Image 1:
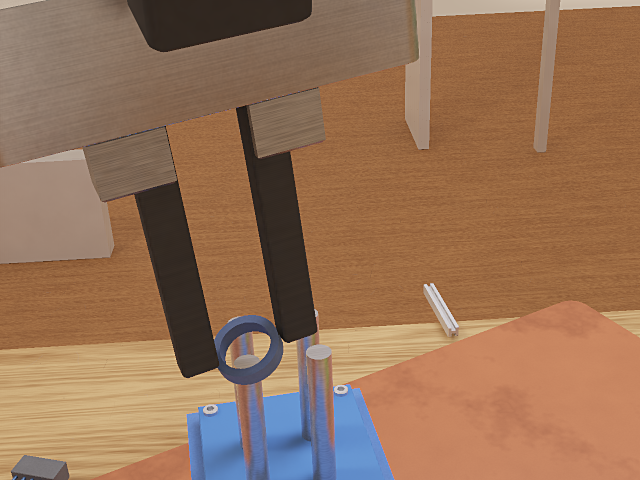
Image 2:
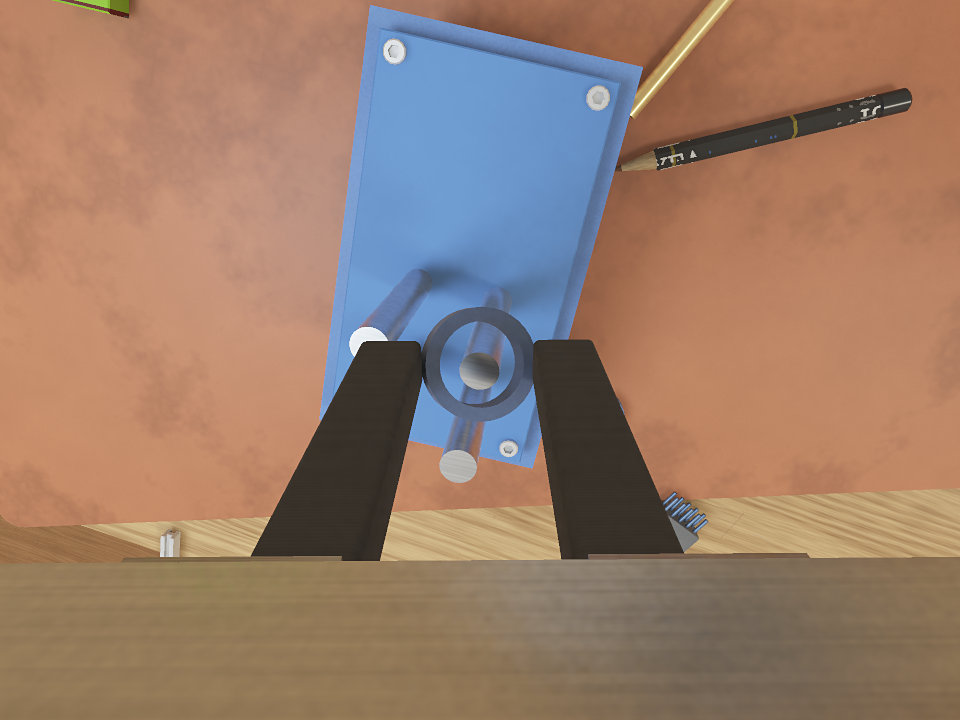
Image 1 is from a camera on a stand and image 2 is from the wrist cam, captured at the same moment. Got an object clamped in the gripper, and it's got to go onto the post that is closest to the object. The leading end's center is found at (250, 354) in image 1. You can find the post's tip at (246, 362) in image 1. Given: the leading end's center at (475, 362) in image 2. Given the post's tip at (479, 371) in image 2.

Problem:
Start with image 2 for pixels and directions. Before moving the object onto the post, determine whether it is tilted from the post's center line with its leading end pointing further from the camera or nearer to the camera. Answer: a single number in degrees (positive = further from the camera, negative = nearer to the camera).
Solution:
+23

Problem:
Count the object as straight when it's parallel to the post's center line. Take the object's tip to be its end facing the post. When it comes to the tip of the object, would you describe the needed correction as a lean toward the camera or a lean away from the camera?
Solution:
Toward

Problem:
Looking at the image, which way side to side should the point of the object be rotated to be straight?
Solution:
Right

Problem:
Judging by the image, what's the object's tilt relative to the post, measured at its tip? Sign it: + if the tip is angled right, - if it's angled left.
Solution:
-15°
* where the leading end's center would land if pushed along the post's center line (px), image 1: (251, 368)
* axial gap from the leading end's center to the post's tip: 7 mm
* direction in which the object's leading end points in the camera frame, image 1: [0.23, 0.60, 0.77]
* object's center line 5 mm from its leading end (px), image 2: (480, 364)
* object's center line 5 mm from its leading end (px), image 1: (246, 347)
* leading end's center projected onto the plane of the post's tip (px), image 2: (478, 352)

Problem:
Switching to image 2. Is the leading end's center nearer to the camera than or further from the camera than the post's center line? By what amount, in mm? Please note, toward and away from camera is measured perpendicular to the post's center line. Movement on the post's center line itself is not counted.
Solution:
4 mm nearer
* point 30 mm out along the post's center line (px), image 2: (464, 429)
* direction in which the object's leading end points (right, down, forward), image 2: [-0.27, -0.05, 0.96]
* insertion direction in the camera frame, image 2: [0.08, -0.36, 0.93]

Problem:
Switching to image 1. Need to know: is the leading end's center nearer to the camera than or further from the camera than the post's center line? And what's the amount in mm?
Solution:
4 mm nearer

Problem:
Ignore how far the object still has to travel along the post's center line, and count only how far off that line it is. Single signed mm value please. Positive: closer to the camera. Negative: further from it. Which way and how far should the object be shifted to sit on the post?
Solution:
-4
